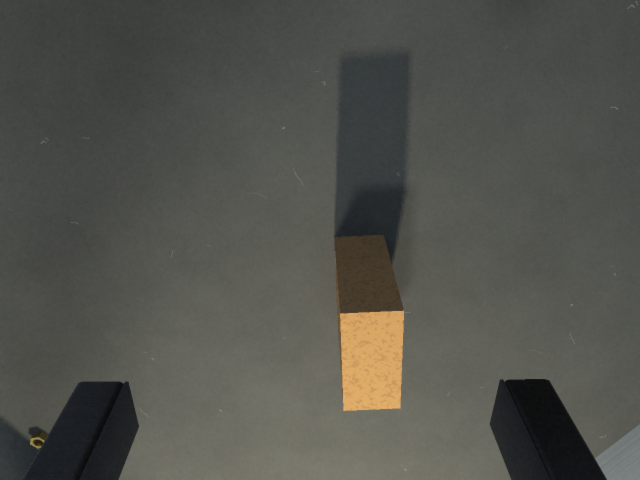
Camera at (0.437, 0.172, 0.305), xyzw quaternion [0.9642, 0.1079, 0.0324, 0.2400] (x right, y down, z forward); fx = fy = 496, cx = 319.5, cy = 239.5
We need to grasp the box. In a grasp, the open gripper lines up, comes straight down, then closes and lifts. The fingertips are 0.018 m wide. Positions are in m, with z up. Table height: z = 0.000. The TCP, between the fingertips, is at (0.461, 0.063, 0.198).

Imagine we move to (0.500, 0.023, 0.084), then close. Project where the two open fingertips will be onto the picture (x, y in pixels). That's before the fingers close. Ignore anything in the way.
(270, 306) and (465, 306)

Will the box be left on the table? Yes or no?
No
